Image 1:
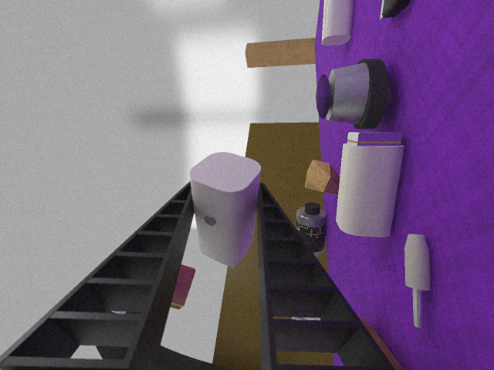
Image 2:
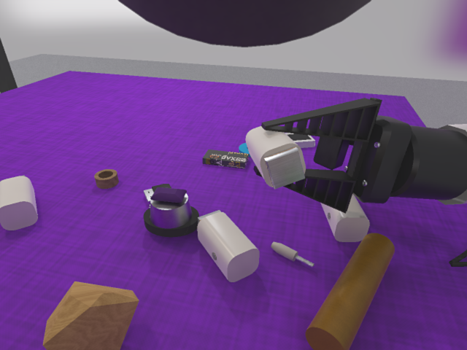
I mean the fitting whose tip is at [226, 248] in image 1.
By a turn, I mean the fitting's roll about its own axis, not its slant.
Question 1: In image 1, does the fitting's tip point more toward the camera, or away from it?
away
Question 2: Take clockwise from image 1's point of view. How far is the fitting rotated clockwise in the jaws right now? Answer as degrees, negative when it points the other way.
26
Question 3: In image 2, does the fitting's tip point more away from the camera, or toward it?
toward
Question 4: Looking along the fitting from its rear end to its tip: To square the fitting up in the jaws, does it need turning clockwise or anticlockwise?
anticlockwise
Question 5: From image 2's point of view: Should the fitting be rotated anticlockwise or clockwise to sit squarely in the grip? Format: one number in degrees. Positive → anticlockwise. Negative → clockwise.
-26
